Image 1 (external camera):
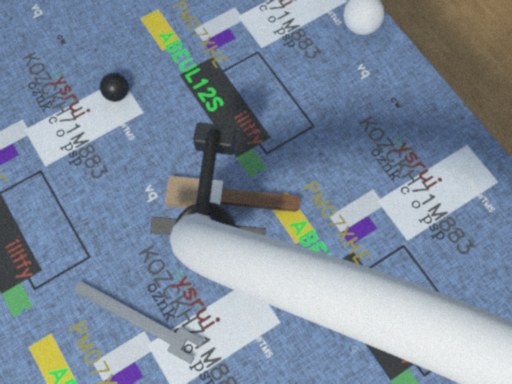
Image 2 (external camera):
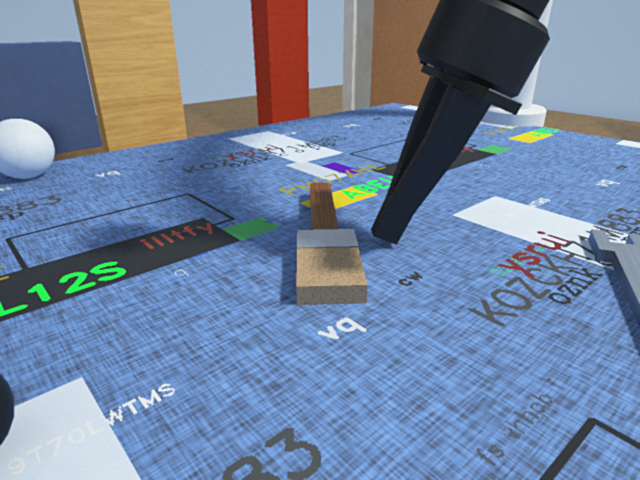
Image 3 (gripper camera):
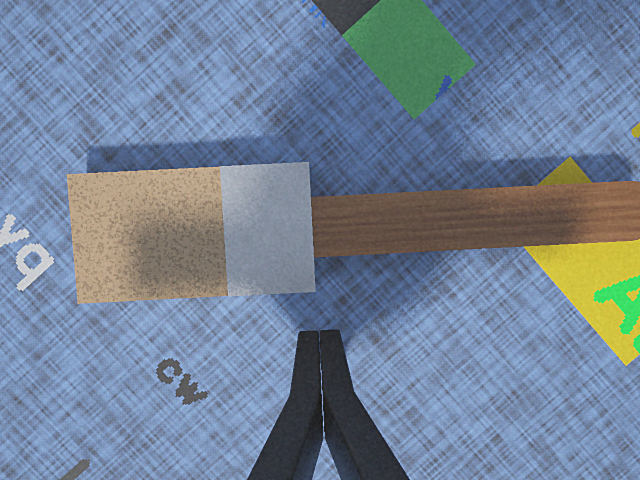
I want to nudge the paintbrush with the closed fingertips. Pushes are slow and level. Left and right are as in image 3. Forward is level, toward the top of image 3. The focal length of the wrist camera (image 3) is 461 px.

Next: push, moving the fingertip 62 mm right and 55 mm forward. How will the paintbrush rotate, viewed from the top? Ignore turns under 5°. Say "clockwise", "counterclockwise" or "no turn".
counterclockwise
